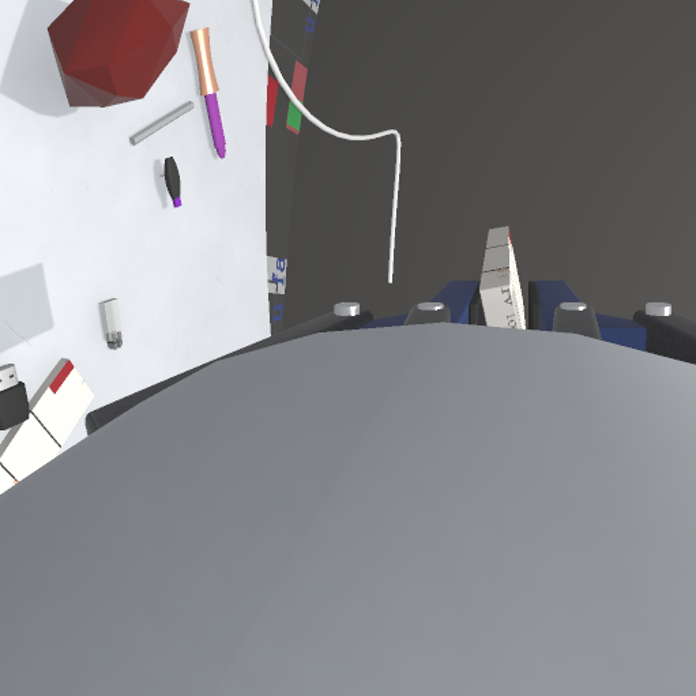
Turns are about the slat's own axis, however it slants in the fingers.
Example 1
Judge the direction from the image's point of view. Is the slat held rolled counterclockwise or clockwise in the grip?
Counterclockwise
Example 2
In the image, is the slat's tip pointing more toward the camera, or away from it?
Away
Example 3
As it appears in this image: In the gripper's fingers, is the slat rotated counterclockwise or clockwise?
Counterclockwise
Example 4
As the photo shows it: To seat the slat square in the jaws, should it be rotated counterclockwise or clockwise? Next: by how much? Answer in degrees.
11° clockwise
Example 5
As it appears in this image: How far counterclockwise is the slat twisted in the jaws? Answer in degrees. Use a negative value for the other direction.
11
